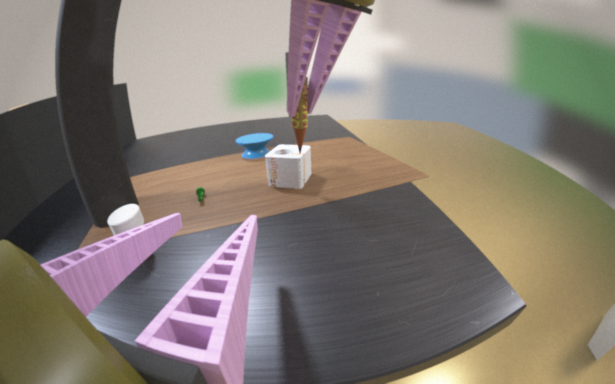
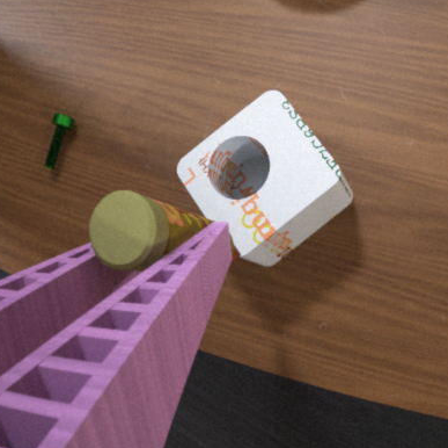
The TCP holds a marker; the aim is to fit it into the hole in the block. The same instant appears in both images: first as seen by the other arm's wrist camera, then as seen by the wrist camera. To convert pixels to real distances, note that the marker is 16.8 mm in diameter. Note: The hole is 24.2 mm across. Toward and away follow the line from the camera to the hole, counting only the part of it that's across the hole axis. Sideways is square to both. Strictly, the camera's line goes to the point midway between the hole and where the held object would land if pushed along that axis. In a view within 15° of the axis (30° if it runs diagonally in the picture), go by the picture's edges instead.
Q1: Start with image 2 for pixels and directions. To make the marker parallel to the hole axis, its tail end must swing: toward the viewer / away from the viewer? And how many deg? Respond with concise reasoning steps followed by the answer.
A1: If it were straight, the marker would be seen about 19° from end-on
It's seen about 18° from end-on
Its tail end leans 19 - 18 = 1° toward the viewer, so its leading end points away from the viewer
=> 1 deg away

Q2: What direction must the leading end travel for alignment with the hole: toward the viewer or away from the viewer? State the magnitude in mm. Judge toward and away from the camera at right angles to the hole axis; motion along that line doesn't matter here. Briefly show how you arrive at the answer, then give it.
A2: Image 2: leading end at [238, 254], hole at [238, 167]
Image 1: leading end at [300, 153], hole at [283, 151]
Let g be the gap along the axis, d the offset away from image 2's camera, and s the offset downward in image 2
s ≈ 26.4 mm
In image 2 it looks -19.1 mm out along the axis: 0.39 g + 0.91 d - 0.14 s = -19.1
In image 1 it looks -3.5 mm out along the axis: 0.95 g + 0.01 d - 0.3 s = -3.5
Solving: g = 4.9 mm, d = -19.0 mm
=> 19.0 mm away
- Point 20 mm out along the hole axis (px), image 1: [282, 136]
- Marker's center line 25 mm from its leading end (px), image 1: [299, 132]
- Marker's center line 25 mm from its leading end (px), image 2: [214, 249]
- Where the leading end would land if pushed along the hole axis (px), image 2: [242, 256]
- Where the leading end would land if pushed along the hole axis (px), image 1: [300, 157]
